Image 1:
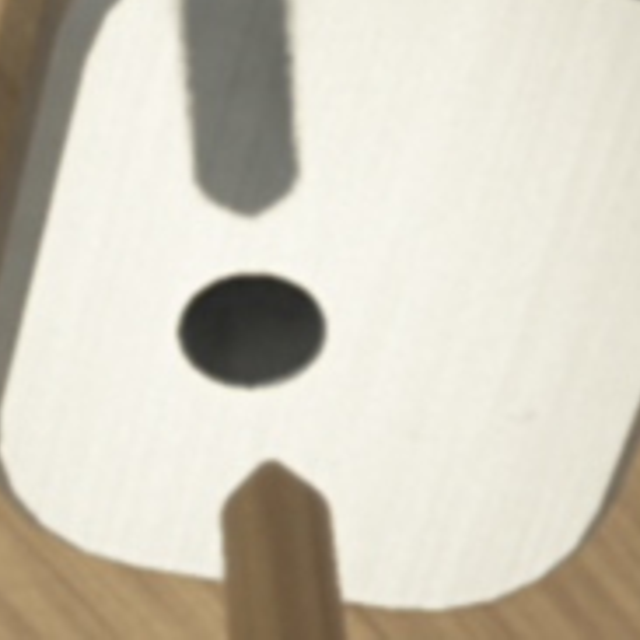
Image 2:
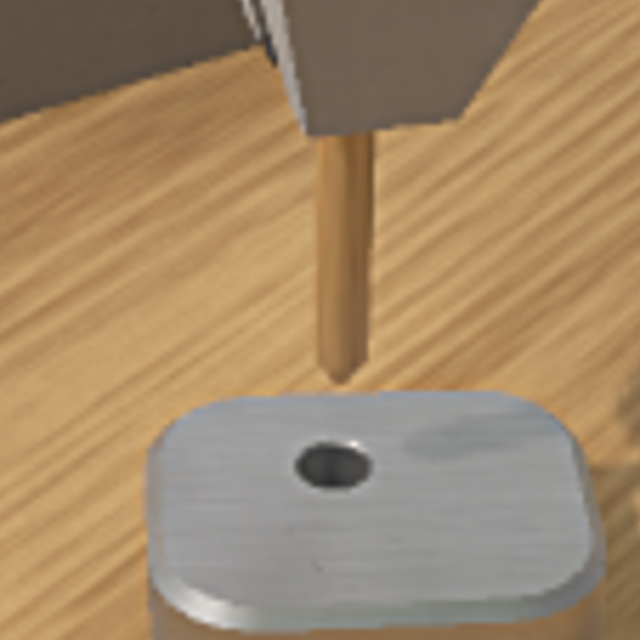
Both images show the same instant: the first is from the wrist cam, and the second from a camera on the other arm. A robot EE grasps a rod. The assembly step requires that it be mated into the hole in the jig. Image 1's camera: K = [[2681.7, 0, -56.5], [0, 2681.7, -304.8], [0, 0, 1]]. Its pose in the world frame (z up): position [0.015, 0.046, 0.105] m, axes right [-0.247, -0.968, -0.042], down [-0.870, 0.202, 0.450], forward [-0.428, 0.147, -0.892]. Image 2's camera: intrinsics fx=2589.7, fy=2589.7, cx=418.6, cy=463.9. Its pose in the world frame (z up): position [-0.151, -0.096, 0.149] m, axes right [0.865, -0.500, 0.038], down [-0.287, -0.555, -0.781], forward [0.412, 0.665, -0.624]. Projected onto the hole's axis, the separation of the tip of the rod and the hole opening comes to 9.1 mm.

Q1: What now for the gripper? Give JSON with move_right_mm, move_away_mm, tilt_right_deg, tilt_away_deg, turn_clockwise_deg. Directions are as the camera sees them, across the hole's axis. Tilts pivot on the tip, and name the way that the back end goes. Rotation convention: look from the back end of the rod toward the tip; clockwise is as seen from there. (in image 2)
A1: {"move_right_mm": -0.4, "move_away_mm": 0.1, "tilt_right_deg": 0, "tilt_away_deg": 0, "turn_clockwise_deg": 0}
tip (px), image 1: (271, 469)
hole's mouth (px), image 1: (252, 331)
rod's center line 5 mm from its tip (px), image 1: (279, 556)
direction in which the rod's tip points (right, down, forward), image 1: [0.04, -0.45, 0.89]
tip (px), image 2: (340, 381)
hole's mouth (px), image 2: (334, 464)
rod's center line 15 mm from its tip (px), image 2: (343, 232)
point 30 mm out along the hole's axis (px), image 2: (340, 168)
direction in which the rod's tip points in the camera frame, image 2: [-0.04, 0.78, 0.62]
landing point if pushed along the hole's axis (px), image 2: (338, 465)
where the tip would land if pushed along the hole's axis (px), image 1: (257, 326)
